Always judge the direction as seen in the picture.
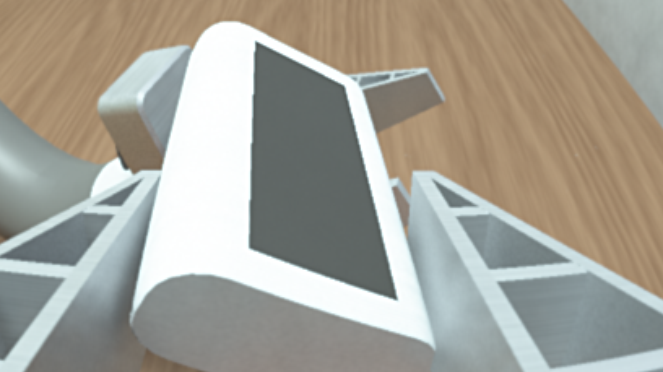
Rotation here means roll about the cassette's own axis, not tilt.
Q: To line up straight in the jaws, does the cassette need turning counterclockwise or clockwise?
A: Counterclockwise
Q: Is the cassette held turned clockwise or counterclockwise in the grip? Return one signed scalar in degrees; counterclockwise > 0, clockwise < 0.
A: -30.3
